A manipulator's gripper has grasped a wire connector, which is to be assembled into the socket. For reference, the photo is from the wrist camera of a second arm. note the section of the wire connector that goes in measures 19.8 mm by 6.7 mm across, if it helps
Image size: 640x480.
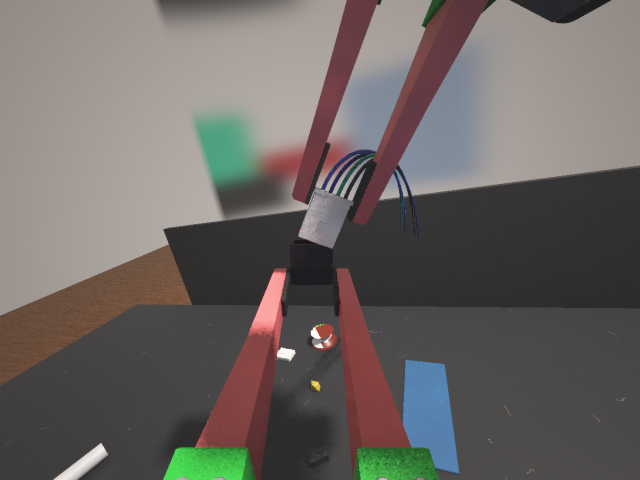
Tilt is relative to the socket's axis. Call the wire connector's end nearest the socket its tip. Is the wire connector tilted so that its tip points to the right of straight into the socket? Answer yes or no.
no
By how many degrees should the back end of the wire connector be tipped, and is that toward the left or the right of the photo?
21°, toward the left.
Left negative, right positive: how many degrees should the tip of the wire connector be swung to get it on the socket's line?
21°
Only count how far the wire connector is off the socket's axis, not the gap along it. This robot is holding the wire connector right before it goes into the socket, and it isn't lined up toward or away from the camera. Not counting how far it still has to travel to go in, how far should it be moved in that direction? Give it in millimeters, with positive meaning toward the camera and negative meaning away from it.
-10 mm
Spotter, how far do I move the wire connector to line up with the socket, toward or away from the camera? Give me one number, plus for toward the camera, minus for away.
-10 mm
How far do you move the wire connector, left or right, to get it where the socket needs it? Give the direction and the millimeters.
2 mm left
